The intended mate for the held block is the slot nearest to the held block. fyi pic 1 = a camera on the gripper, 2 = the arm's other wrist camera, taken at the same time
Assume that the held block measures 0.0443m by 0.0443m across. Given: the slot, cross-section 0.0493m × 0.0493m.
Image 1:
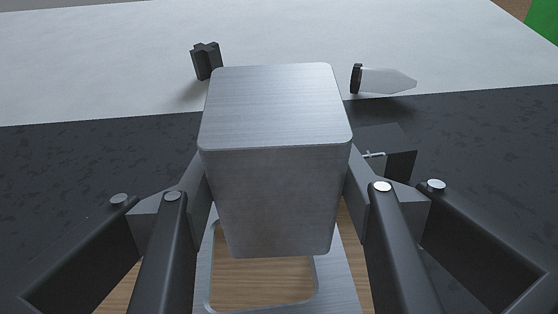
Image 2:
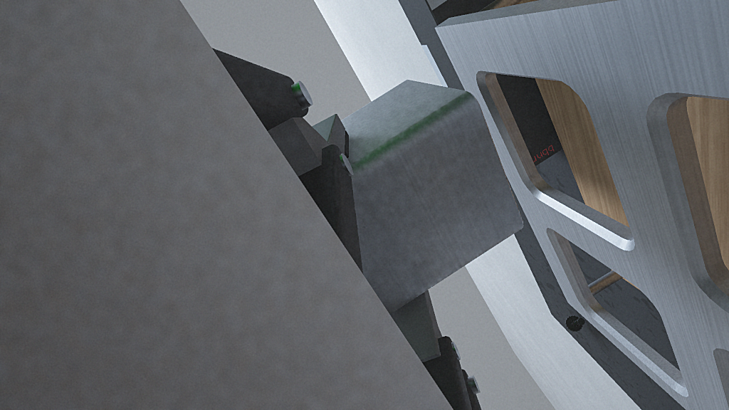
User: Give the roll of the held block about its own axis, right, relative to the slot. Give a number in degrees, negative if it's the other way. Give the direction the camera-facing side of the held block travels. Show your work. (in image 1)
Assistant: Across its leading end, its midline runs from x=232, y=215 to x=324, y=211
Matched to the slot, that would run from x=232, y=218 to x=323, y=209
So it's rolled about 4° left
Final answer: -4
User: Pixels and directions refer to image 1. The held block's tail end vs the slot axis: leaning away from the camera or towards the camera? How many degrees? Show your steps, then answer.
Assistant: If it were straight, the held block would be seen about 38° from end-on
It's seen about 33° from end-on
Its tail end leans 38 - 33 = 5° towards the camera, so its leading end points away from the camera
Final answer: Towards, 5 deg
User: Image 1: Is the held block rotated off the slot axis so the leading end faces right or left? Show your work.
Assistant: Leading end at x=278, y=213
50 mm back along its center line: x=274, y=137
If it were straight, that would be at x=266, y=130
The difference has a component of 6.4 px right
At about 2.7 px/mm, that's 6.4 / 2.7 = 2.4 mm
Its tail end leans asin(2.4 / 50) = 3° that way, so its leading end points left
Final answer: Left
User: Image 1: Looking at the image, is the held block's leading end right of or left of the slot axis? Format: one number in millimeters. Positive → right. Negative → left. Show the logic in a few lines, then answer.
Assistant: Leading end at x=278, y=213, slot at x=258, y=254
Gap along the axis ≈ 19.0 mm
Pushed straight in, it lands at x=281, y=236
Its miss has a component of 25.7 px right
Scale that way ≈ 1.95 px/mm
Offset = 25.7 / 1.95 = 13.2 mm
Final answer: 13.2
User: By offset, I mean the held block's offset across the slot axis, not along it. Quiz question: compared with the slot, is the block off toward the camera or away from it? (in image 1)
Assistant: Away from it
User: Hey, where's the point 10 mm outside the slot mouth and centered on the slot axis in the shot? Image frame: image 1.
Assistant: x=256, y=243
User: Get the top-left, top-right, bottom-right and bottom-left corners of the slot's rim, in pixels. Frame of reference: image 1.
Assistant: x=213, y=221, x=300, y=209, x=316, y=297, x=206, y=311
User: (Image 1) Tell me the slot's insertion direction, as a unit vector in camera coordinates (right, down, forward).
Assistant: [0.10, 0.75, 0.66]
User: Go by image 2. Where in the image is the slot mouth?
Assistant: x=545, y=153
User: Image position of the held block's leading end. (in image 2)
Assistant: x=460, y=148
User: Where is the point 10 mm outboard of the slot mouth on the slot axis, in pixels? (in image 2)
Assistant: x=516, y=172
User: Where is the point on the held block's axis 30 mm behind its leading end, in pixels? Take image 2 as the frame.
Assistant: x=378, y=201
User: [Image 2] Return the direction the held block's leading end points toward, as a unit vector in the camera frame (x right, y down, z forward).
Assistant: [0.84, -0.54, 0.04]
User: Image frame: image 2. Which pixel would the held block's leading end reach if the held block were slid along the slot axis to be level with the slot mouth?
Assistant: x=514, y=113
